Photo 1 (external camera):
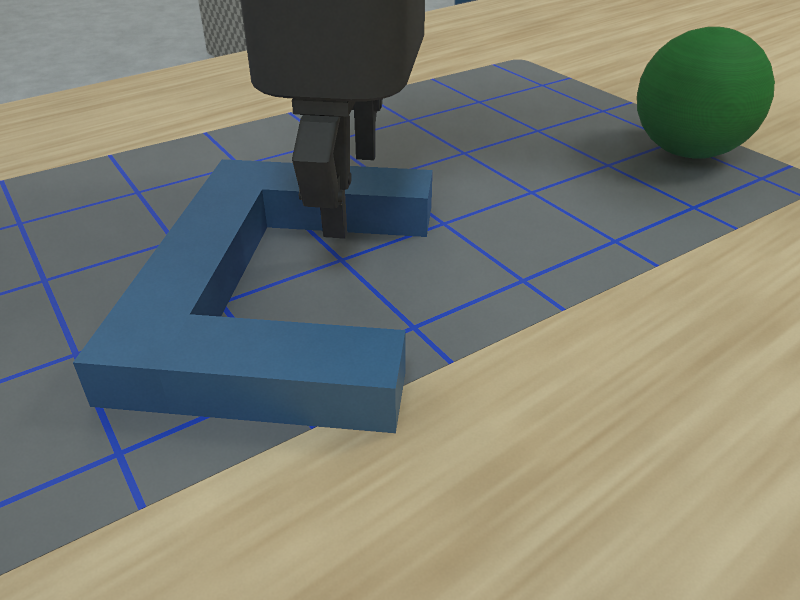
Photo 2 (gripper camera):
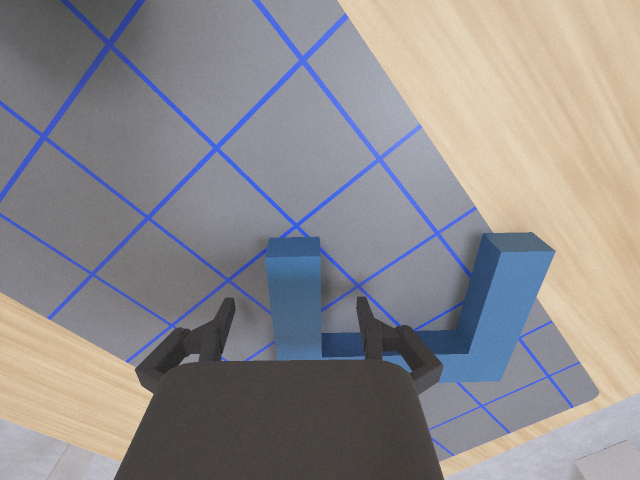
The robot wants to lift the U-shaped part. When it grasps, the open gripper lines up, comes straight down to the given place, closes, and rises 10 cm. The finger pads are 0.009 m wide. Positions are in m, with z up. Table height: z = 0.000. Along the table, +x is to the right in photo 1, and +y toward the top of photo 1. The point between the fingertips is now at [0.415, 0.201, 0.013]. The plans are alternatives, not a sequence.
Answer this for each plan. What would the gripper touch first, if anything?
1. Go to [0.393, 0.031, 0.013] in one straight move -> The U-shaped part
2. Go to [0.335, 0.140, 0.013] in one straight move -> The U-shaped part
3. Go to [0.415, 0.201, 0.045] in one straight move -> Nothing
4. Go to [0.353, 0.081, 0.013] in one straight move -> The U-shaped part
